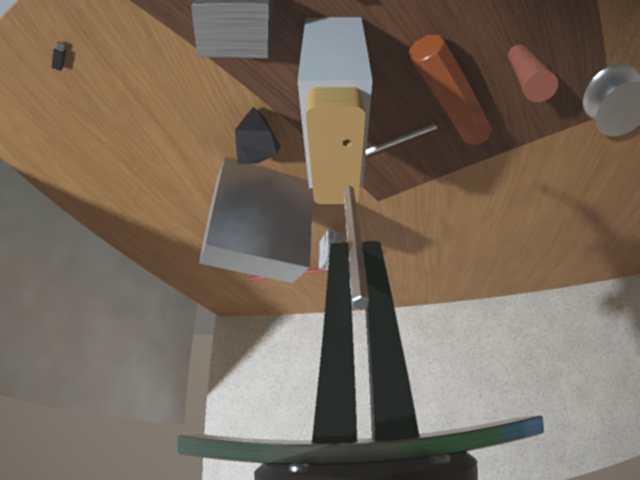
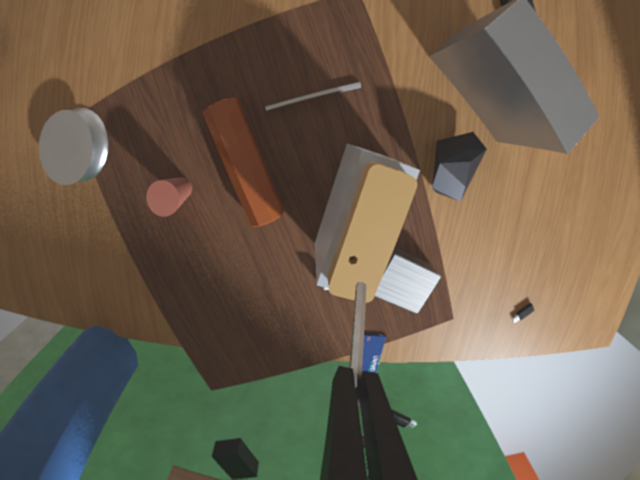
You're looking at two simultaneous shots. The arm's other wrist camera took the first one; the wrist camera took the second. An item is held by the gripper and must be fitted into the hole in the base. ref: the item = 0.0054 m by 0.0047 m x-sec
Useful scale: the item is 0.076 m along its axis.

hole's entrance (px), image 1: (347, 143)
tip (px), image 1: (348, 190)
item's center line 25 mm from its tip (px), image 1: (351, 215)
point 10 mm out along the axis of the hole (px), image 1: (347, 156)
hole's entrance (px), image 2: (353, 260)
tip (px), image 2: (361, 284)
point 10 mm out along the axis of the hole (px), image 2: (355, 267)
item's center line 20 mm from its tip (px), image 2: (358, 319)
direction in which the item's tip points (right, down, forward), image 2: [0.12, -0.72, 0.68]
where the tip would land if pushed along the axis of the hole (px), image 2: (353, 260)
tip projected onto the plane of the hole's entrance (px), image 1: (347, 143)

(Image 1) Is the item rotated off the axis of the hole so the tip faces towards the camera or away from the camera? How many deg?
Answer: 28° away

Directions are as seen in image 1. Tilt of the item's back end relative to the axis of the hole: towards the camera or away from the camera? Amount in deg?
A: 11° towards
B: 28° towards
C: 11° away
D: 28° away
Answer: B

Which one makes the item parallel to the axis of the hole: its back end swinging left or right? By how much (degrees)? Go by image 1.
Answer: 2° left

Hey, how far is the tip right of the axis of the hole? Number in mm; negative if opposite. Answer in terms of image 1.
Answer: -0.1
